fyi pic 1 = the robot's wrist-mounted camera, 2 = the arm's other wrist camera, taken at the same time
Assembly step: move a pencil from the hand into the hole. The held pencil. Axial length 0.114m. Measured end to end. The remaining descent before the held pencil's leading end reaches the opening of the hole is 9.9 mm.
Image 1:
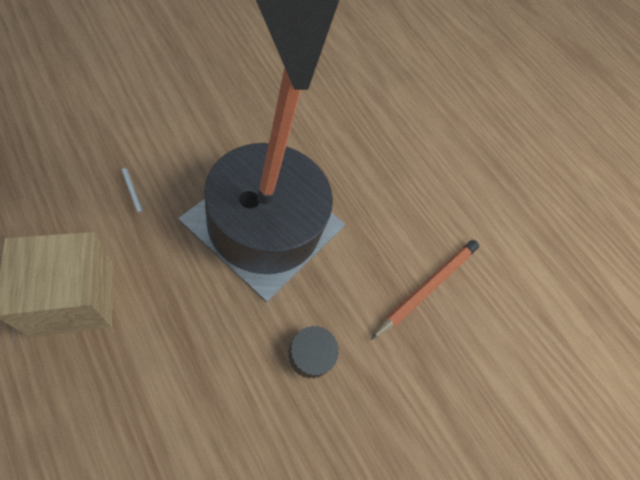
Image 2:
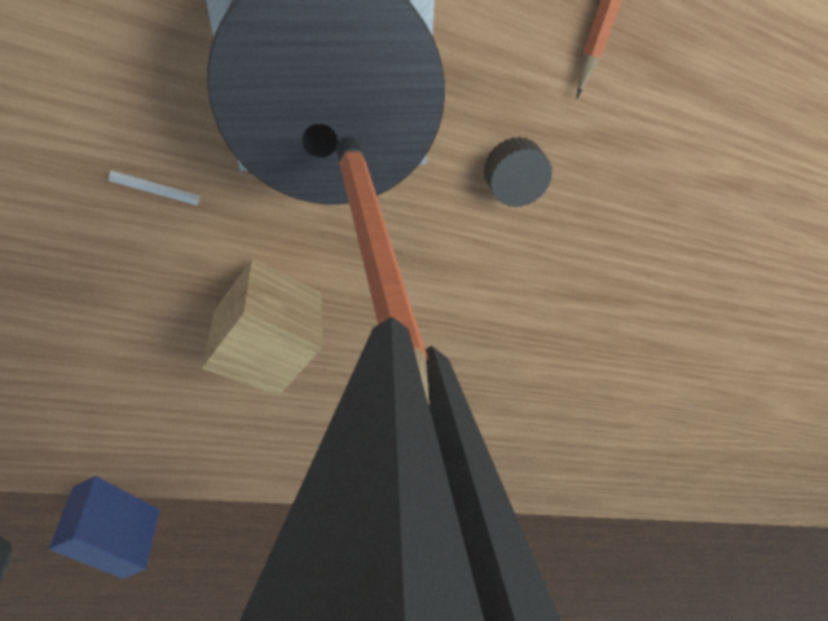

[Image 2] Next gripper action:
Swing the pencil's tail end 4° left, pivoting on its leading end. Shift the pencil 9.2 mm left and 1.7 mm farther from the camera. Then guide it straight in.
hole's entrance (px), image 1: (249, 199)
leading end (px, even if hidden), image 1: (264, 198)
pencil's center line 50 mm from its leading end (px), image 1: (277, 145)
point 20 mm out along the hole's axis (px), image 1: (251, 179)
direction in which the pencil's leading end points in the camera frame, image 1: [-0.24, 0.39, 0.89]
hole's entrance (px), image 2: (320, 141)
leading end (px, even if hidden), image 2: (348, 147)
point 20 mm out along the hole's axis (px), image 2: (320, 166)
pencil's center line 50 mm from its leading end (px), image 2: (371, 230)
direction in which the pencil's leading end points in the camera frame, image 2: [-0.21, -0.66, 0.72]
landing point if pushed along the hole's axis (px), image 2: (346, 135)
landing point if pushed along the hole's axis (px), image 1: (263, 208)
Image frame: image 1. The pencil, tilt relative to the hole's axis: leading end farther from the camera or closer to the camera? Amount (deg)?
farther, 4°
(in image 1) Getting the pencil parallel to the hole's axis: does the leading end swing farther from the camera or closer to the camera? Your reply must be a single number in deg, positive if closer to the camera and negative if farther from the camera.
4
